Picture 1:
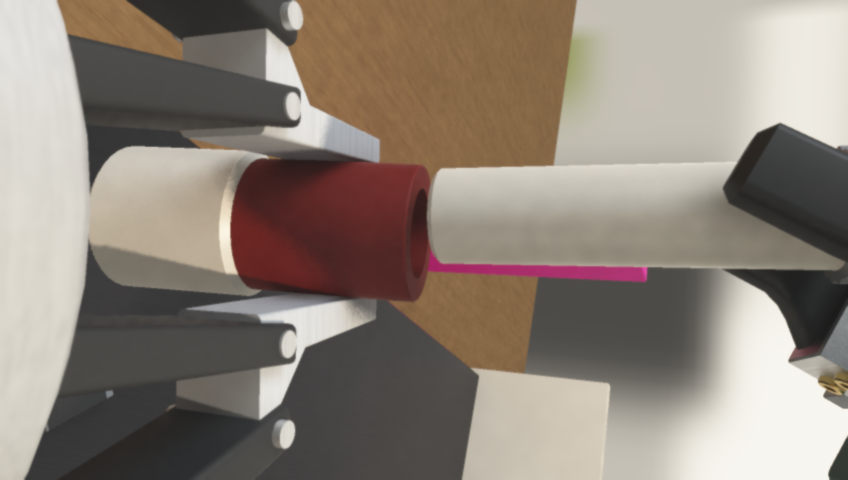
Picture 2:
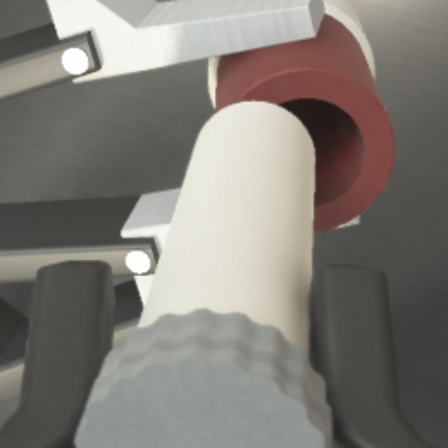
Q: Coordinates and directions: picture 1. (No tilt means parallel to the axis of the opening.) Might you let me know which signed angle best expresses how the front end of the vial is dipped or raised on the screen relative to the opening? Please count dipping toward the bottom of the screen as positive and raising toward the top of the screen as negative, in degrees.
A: +3°

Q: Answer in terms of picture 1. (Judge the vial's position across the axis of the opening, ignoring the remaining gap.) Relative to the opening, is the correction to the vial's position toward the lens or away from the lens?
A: Away from the lens

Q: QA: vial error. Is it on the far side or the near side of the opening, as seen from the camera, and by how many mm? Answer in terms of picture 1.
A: Near side, 8 mm

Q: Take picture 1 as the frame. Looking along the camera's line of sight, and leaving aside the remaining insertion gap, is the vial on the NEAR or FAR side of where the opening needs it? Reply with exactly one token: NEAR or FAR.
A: NEAR

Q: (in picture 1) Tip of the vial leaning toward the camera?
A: No

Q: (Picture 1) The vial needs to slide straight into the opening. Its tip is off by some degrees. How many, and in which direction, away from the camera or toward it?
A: 5 degrees, away from the camera.

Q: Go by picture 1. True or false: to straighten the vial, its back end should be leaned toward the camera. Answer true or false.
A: false

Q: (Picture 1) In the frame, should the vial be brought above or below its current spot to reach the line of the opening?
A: Below

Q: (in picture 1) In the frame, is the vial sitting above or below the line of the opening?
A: Above

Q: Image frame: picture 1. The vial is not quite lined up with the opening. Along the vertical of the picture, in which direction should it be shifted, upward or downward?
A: Downward
